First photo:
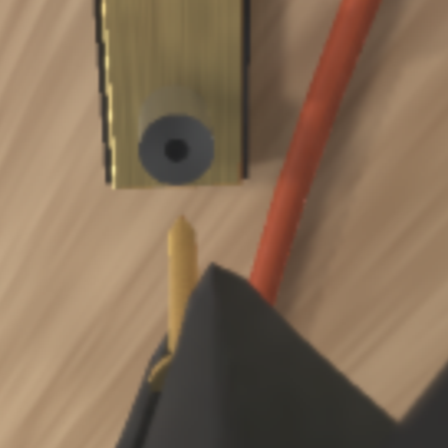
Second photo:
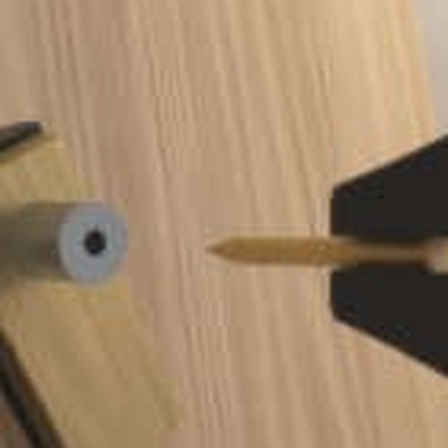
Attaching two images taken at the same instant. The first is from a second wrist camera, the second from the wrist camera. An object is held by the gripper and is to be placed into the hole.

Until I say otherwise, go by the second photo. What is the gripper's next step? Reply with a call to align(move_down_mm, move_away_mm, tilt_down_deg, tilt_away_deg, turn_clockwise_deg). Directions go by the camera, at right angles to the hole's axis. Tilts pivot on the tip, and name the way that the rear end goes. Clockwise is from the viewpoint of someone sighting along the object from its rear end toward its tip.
align(0.0, 0.1, 2, 0, 0)
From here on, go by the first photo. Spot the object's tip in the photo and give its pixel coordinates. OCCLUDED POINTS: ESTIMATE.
(181, 216)
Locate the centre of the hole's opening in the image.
(176, 150)
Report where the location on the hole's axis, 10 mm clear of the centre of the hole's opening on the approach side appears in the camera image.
(178, 172)
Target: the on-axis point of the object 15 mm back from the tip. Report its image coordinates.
(183, 265)
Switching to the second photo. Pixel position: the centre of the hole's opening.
(95, 243)
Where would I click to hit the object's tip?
(207, 249)
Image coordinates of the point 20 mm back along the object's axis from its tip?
(307, 251)
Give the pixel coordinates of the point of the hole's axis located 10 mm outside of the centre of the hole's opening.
(133, 245)
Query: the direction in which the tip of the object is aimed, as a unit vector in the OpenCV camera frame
[-0.81, 0.00, 0.59]
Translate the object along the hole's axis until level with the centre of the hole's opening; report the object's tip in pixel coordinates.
(94, 243)
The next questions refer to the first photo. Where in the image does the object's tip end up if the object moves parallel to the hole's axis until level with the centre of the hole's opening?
(176, 150)
